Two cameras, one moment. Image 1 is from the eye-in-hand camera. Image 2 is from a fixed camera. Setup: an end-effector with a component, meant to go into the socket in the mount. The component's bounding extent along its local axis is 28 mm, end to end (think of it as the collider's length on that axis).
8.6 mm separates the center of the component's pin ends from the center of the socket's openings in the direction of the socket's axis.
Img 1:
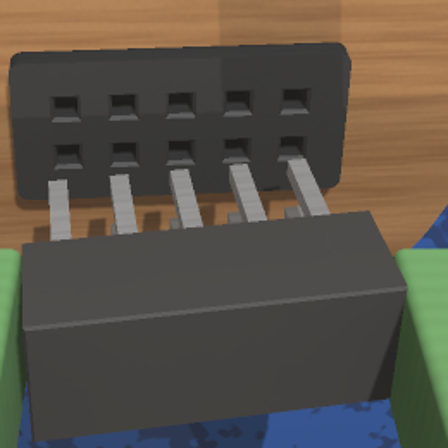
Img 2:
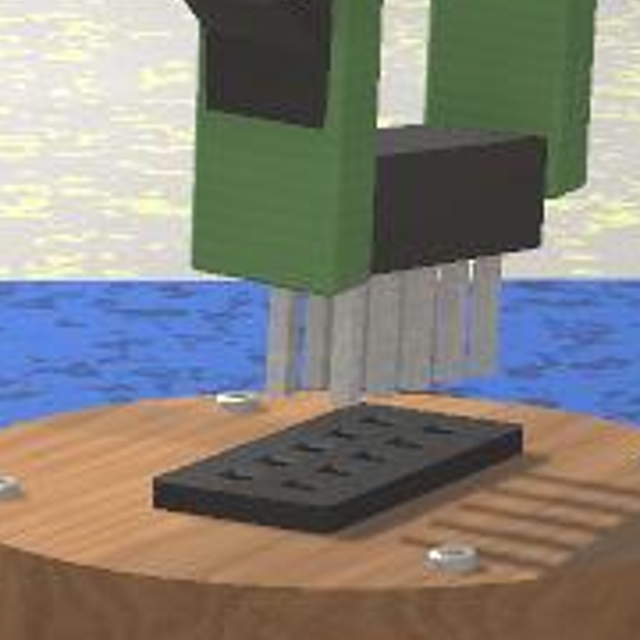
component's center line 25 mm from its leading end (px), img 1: [214, 348]

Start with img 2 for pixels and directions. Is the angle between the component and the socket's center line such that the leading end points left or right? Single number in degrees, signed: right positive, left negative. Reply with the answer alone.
-2.3
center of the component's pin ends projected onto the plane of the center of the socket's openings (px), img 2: [382, 459]
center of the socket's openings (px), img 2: [343, 451]
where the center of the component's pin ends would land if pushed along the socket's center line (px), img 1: [174, 161]

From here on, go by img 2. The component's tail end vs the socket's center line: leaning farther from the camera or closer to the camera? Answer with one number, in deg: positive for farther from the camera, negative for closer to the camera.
3.9

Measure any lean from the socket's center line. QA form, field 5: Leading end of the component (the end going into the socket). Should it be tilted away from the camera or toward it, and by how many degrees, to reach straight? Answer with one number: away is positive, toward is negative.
3.9°
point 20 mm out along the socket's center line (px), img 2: [345, 277]
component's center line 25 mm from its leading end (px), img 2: [395, 162]
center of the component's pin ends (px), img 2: [383, 384]
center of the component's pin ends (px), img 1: [178, 201]
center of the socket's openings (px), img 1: [181, 129]

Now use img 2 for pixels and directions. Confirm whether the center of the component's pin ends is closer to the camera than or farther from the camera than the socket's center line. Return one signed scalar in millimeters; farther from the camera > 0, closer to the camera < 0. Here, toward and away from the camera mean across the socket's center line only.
-3.5

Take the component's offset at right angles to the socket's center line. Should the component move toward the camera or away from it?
away
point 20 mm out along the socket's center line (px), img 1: [194, 225]

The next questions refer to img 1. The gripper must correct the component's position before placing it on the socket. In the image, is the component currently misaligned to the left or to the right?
To the left

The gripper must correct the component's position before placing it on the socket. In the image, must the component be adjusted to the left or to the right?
To the right
